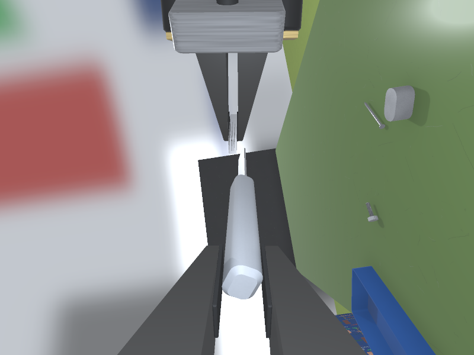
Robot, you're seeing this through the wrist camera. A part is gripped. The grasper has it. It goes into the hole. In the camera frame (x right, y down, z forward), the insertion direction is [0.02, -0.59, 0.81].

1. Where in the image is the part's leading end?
[242, 150]
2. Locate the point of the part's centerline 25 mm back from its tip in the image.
[242, 161]
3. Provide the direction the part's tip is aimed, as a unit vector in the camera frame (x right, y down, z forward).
[0.02, -0.40, 0.92]
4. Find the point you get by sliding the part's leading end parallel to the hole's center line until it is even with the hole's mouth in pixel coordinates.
[242, 133]
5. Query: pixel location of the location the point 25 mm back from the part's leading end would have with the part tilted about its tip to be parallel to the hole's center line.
[241, 168]
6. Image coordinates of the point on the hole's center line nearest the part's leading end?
[231, 164]
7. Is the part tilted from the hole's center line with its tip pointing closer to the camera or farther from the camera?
farther
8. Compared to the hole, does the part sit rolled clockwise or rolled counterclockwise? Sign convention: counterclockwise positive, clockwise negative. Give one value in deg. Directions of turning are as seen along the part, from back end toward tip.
-24
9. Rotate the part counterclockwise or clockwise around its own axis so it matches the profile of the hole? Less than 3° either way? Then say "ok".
counterclockwise
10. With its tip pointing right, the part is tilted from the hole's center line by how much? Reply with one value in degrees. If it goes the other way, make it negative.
0
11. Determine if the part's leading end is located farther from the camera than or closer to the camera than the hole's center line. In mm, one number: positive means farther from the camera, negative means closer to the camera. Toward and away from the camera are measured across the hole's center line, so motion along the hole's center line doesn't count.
-13.5
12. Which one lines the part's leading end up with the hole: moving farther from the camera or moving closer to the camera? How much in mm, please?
13.5 mm farther
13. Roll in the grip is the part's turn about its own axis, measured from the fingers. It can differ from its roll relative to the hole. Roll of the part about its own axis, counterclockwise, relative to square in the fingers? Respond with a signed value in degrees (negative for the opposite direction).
-24
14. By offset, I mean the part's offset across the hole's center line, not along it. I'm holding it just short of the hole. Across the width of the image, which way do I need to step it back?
To the left.
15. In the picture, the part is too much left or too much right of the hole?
Too much right
